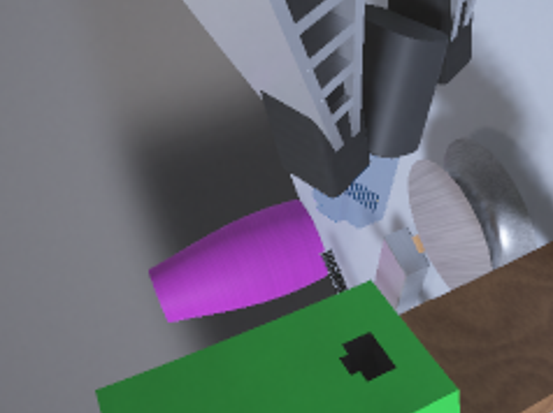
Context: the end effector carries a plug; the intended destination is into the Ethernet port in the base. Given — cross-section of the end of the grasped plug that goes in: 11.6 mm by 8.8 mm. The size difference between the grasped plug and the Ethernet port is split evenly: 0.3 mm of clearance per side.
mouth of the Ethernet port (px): (368, 355)
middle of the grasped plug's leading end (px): (346, 209)
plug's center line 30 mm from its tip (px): (387, 51)
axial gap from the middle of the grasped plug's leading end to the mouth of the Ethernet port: 41 mm
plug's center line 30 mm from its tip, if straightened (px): (325, 58)
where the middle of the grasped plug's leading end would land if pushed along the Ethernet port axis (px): (371, 354)
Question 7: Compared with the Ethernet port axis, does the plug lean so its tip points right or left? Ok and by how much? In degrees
left, 20°
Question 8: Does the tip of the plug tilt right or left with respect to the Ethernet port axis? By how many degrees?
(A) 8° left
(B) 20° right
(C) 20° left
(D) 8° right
C
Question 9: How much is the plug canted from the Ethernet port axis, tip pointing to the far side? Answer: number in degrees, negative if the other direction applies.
-8
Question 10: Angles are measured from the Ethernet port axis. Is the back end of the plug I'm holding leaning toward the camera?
No.
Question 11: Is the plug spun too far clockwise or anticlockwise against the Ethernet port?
anticlockwise
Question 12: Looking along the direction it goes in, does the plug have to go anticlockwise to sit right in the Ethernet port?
No
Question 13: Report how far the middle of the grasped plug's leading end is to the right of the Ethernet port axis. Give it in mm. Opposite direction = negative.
1
